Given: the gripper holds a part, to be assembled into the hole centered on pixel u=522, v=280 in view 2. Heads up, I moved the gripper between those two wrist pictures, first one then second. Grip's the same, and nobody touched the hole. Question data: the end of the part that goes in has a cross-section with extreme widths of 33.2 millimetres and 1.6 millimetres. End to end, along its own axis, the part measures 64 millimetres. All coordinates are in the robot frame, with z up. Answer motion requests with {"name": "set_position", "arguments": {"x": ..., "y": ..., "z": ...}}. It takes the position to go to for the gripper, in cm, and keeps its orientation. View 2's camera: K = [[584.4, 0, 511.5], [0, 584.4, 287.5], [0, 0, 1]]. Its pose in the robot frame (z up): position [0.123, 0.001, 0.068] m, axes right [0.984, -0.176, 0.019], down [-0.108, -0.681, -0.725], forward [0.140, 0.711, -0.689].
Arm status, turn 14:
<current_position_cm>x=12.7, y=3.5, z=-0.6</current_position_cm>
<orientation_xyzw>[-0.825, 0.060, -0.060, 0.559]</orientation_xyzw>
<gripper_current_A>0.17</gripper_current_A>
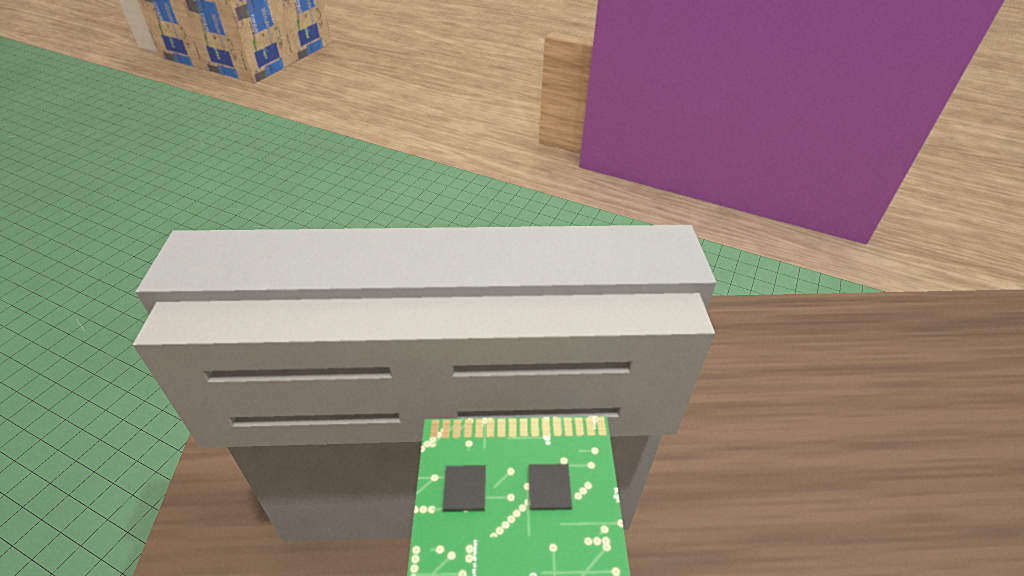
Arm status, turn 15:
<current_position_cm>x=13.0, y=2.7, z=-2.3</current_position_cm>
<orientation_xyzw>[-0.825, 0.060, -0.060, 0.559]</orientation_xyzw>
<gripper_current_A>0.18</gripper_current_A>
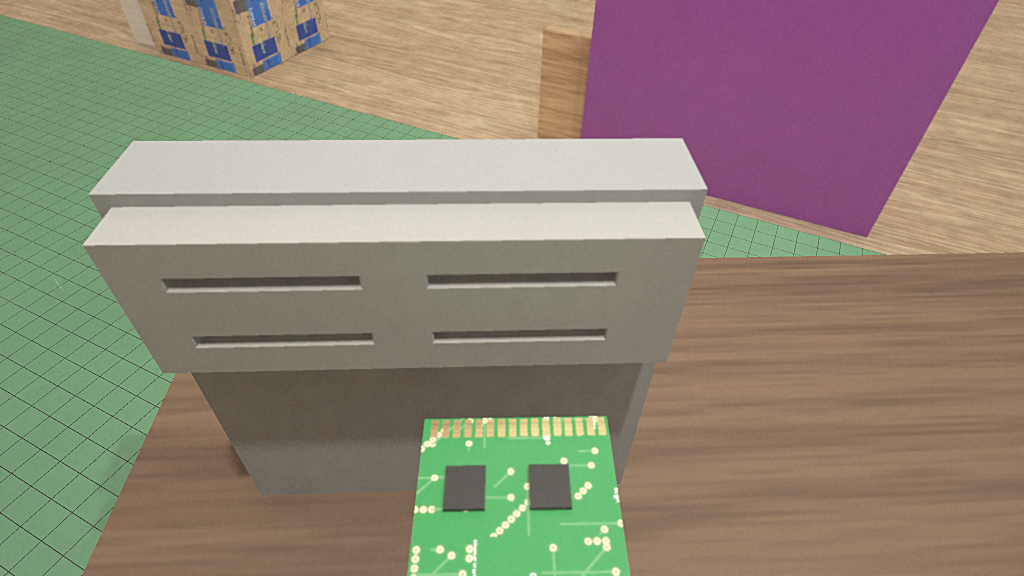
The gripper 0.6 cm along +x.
{"name": "set_position", "arguments": {"x": 13.6, "y": 2.7, "z": -2.3}}
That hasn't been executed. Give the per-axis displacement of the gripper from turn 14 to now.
x=0.3, y=-0.8, z=-1.7
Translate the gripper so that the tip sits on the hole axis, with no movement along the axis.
{"name": "set_position", "arguments": {"x": 13.2, "y": 2.7, "z": -0.4}}
